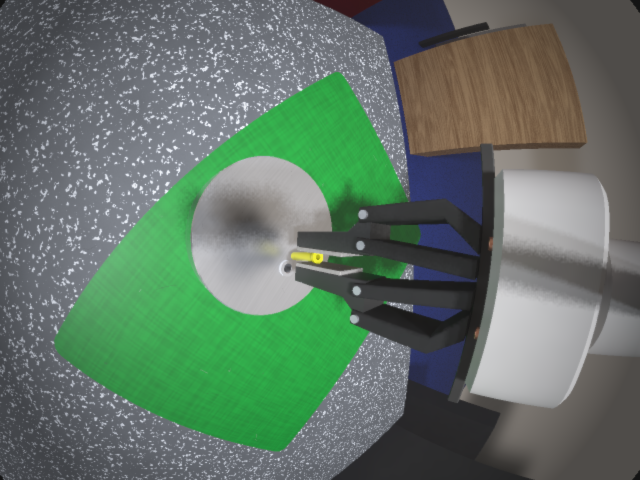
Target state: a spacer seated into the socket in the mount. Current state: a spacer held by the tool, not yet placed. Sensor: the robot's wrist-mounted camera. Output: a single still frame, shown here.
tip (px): (294, 255)
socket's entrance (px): (288, 268)
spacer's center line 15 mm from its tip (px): (305, 256)
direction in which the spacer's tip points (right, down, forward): [-0.59, 0.02, 0.81]
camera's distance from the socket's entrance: 18.6 cm
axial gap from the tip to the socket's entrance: 7.2 mm
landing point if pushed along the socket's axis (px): (289, 254)

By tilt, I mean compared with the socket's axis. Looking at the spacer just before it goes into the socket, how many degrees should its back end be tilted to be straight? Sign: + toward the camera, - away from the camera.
-5.0°

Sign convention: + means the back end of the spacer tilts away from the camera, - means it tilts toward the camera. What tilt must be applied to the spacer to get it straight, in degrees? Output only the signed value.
+5.0

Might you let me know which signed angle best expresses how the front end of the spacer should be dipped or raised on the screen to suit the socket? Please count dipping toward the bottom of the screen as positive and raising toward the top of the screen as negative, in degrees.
-4.5°

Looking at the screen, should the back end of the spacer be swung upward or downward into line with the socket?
downward
